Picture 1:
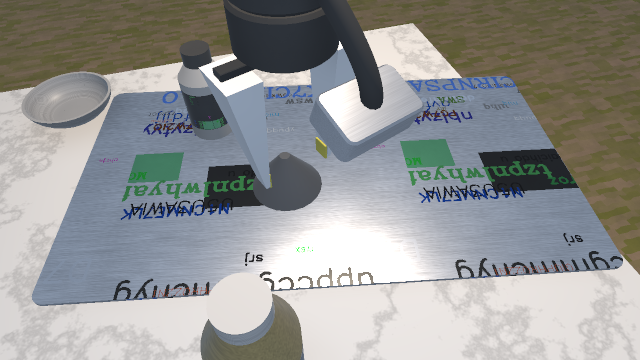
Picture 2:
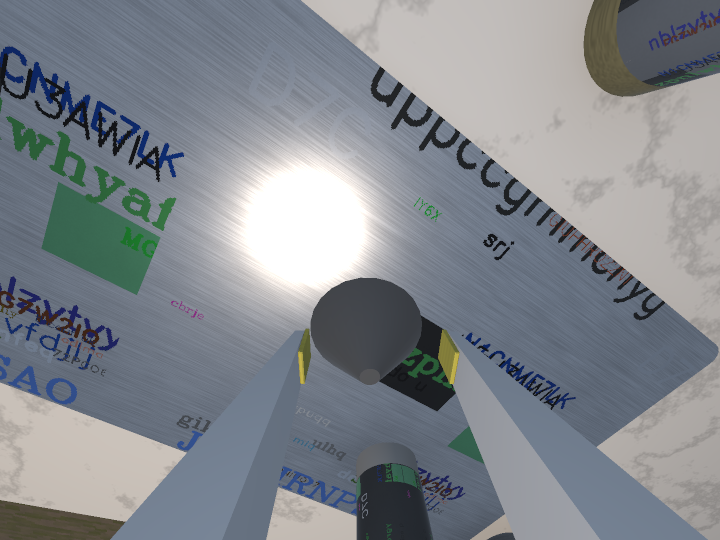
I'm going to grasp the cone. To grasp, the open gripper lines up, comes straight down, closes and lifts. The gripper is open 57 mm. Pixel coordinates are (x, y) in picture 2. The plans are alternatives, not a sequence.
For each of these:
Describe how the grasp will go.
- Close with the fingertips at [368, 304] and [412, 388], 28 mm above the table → It slips out of the fingers as they lift.
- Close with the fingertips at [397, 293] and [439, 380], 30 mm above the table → The fingers miss it, and close on air.
